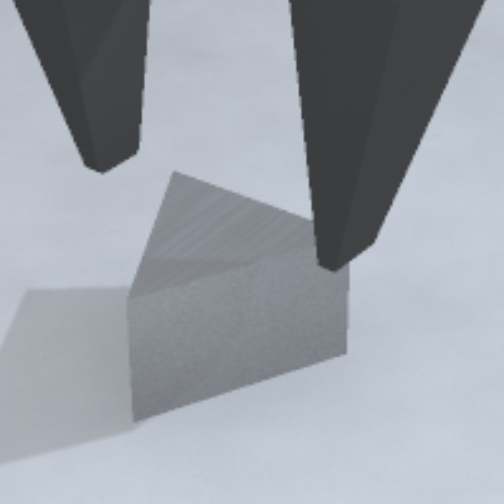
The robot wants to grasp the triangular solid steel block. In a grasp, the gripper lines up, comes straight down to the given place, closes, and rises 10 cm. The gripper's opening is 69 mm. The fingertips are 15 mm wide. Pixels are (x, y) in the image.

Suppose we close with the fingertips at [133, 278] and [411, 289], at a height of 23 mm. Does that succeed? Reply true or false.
true
